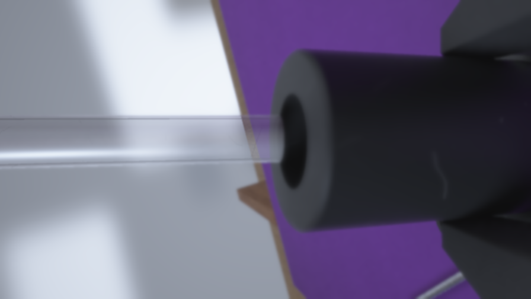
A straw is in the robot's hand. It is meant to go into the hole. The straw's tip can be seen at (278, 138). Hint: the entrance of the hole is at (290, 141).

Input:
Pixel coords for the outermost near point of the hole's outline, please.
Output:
(307, 141)

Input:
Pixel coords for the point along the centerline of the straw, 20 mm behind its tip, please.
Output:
(113, 140)

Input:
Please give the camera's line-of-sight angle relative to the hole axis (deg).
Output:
72

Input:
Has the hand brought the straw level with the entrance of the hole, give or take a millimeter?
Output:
yes

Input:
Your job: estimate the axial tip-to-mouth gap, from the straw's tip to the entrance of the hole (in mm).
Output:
0.7

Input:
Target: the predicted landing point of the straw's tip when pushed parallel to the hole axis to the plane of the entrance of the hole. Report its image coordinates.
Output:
(283, 138)

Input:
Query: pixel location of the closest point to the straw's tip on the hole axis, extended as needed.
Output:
(285, 141)

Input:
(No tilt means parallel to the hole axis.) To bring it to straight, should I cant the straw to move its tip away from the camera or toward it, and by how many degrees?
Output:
Tip away from the camera, 4°

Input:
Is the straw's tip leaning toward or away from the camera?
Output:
It's leaning toward the camera.

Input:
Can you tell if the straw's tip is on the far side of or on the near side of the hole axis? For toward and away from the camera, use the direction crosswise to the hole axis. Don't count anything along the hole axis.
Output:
far side
